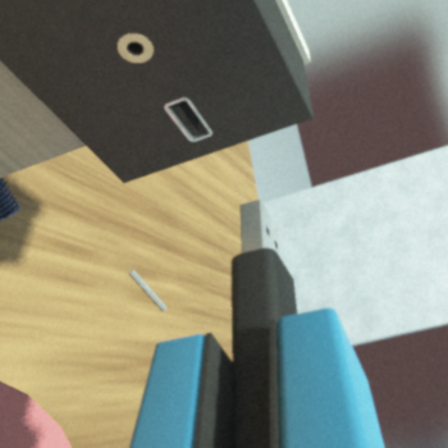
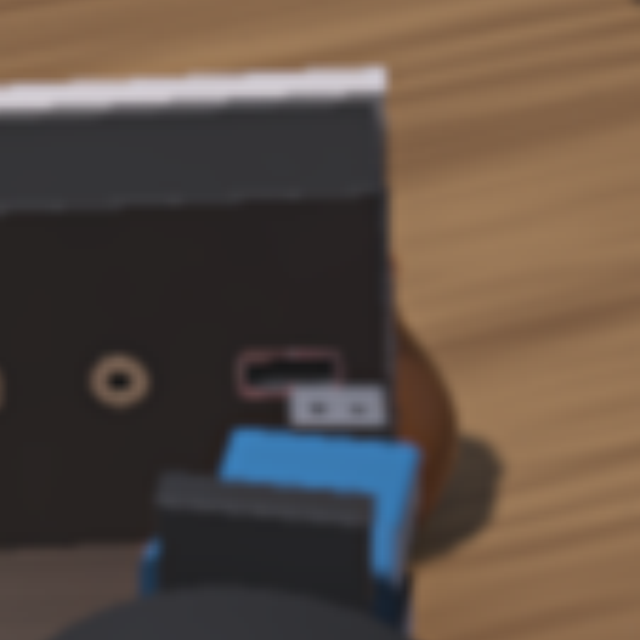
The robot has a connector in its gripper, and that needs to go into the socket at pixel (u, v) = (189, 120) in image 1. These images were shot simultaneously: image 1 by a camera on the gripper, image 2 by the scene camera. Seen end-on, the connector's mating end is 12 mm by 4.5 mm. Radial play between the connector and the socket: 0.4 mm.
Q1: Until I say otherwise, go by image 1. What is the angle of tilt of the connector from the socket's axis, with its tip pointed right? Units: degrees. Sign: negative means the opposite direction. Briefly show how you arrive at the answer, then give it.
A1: Tip at x=259, y=217
20 mm back along its center line: x=265, y=308
If it were straight, that would be at x=265, y=308
The difference has a component of 0.0 px left
At about 5.55 px/mm, that's 0.0 / 5.55 = 0.0 mm
Its back end leans asin(0.0 / 20) = 0° that way
Answer: 0

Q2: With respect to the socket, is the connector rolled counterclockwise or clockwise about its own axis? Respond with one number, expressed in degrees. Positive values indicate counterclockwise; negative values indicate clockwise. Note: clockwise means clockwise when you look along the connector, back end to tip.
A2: -4

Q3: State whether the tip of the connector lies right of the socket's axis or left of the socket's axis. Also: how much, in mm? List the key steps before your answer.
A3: Tip at x=259, y=217, socket at x=189, y=120
Gap along the axis ≈ 30.2 mm
Pushed straight in, it lands at x=253, y=118
Its miss has a component of 64.4 px right
Scale that way ≈ 4.04 px/mm
Offset = 64.4 / 4.04 = 15.9 mm
Answer: 15.9 mm right
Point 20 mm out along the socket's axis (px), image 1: x=184, y=182
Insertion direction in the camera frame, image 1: [-0.06, -0.71, 0.71]
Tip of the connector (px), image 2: x=336, y=400
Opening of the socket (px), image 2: x=290, y=373
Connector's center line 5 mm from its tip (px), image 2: x=337, y=421
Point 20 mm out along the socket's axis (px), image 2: x=292, y=452
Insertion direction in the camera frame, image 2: [-0.01, -0.59, 0.81]
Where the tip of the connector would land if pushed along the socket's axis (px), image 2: x=331, y=280
